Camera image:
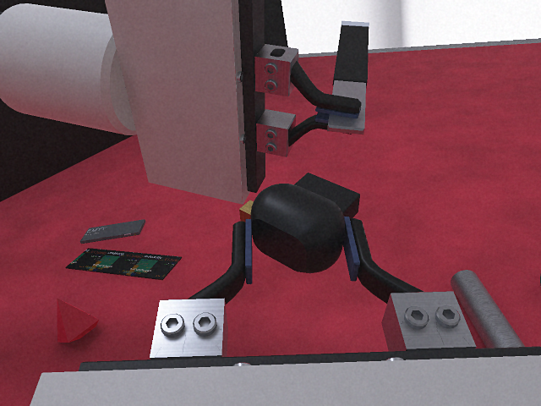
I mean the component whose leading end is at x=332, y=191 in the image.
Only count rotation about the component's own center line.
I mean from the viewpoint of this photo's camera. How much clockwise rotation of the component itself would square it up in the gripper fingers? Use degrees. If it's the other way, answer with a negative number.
2.5
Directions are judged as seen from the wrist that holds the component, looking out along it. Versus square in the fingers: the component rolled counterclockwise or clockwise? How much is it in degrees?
Counterclockwise, 2.5 deg
